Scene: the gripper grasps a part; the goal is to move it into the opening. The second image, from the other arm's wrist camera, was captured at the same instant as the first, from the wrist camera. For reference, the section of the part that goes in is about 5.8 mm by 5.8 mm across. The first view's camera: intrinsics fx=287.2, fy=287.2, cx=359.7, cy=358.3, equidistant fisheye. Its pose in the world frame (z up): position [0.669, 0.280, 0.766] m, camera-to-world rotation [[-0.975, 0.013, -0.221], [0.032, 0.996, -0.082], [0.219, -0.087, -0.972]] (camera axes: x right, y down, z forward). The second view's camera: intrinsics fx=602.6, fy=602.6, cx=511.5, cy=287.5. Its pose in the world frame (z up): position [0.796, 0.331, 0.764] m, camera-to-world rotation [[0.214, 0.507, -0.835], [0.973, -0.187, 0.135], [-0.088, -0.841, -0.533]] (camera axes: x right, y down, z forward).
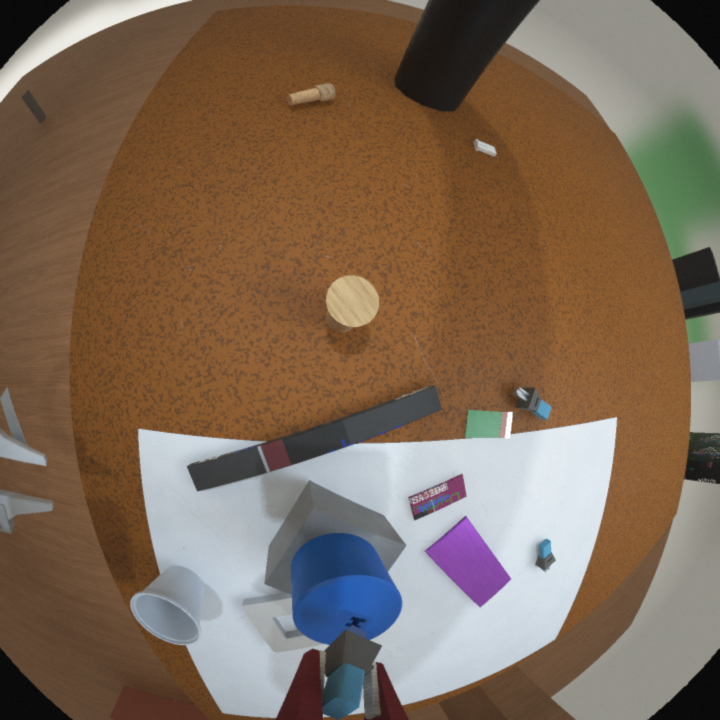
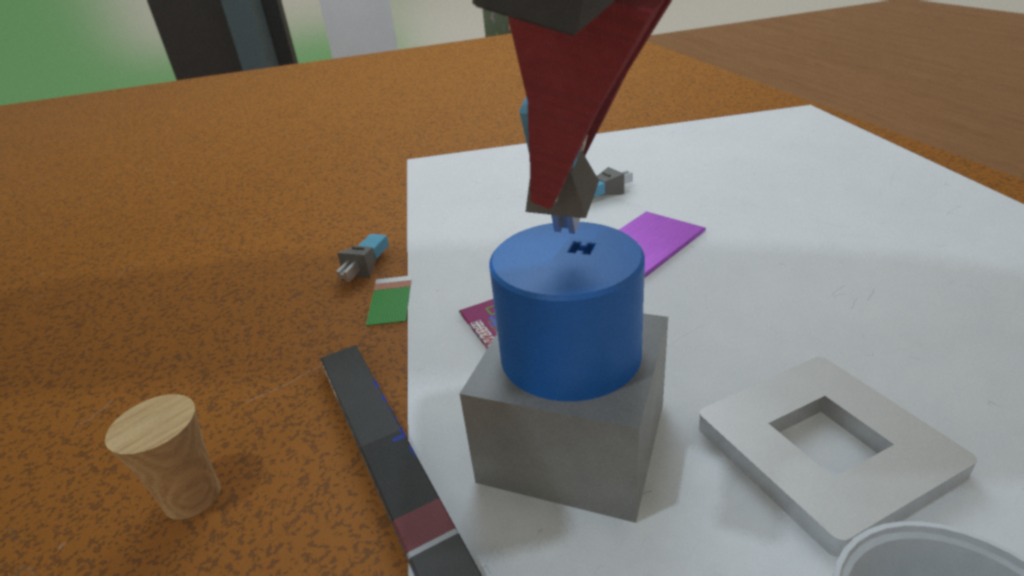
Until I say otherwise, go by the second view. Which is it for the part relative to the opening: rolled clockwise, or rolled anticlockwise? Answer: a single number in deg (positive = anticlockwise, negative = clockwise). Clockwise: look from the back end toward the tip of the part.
-1

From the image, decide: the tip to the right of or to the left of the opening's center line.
left

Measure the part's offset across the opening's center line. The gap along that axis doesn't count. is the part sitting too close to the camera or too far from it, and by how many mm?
too close to the camera, 2.8 mm

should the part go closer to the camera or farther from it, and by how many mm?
farther from the camera, 2.8 mm

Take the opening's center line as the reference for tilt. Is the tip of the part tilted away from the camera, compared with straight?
Yes

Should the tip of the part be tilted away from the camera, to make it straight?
No

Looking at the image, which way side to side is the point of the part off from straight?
Right

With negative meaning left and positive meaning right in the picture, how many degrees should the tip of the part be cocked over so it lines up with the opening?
-5°

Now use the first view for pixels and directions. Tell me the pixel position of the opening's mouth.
[355, 623]

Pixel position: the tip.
[355, 632]

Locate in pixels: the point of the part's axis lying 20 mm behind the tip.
[347, 667]

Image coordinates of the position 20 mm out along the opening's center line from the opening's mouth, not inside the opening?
[367, 659]

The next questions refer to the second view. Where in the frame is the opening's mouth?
[581, 247]

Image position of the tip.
[567, 225]

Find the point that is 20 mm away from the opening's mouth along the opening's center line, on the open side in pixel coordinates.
[579, 180]

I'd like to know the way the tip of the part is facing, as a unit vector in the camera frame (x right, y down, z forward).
[0.19, 0.60, 0.78]

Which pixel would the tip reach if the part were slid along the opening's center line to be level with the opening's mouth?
[568, 253]

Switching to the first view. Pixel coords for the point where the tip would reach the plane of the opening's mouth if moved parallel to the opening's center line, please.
[350, 617]

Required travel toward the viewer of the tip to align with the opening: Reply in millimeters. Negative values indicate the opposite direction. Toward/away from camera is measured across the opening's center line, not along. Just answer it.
-4.4

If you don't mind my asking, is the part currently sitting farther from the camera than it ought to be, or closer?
closer

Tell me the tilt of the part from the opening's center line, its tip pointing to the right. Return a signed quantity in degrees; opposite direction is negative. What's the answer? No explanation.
16

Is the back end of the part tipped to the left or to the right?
left
